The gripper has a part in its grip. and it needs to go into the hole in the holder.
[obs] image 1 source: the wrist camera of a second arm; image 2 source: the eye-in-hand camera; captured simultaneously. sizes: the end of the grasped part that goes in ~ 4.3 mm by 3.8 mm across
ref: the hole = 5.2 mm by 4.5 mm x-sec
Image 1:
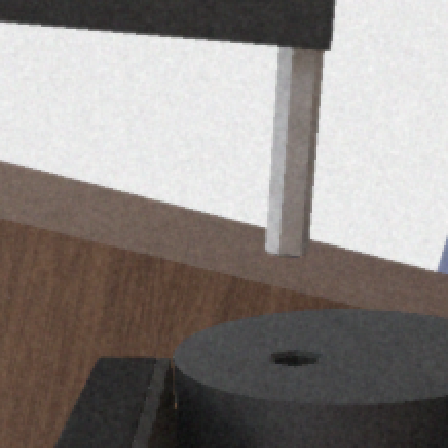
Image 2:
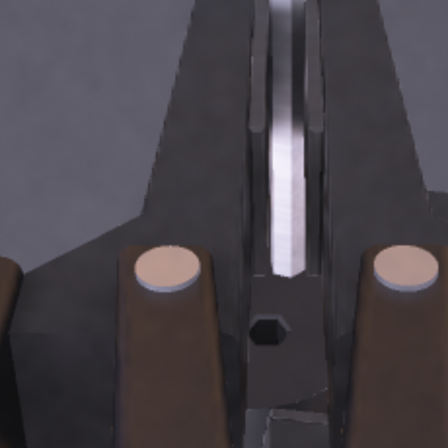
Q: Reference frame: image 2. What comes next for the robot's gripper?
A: Tilt the part's tail end 5° to the near side, pivoting on its tip. Roll it 20° counterclockwise, as seen from its tail end. Shift the part 2.6 mm left and 0.7 mm to the far side. Then push it straight in.
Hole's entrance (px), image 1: [295, 358]
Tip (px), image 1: [286, 253]
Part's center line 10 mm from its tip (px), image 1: [294, 150]
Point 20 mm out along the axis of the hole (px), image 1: [293, 162]
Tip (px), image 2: [287, 267]
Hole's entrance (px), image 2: [267, 329]
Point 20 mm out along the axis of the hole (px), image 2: [264, 212]
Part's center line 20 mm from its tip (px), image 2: [287, 130]
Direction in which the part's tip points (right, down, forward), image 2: [0.00, 0.86, 0.52]
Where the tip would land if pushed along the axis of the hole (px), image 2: [288, 333]
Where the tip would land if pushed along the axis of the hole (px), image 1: [288, 365]
